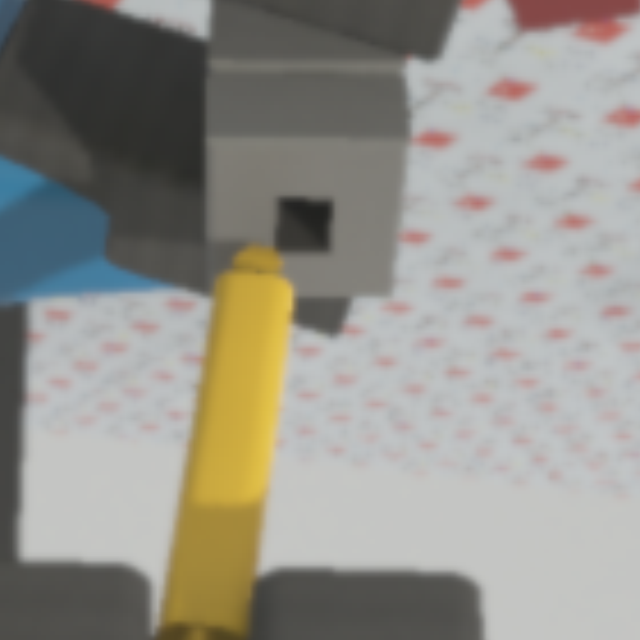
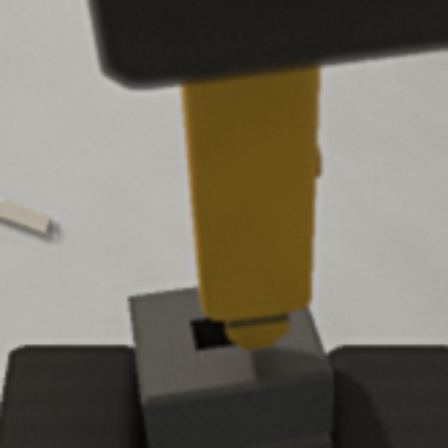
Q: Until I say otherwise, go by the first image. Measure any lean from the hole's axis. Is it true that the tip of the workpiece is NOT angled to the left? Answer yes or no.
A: yes
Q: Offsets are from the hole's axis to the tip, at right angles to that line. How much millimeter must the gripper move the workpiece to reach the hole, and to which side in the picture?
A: 2.6 mm to the right
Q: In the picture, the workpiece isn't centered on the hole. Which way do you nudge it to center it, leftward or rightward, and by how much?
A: Rightward, 2.6 mm
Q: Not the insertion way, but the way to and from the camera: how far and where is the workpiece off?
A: 1.7 mm too far from the camera
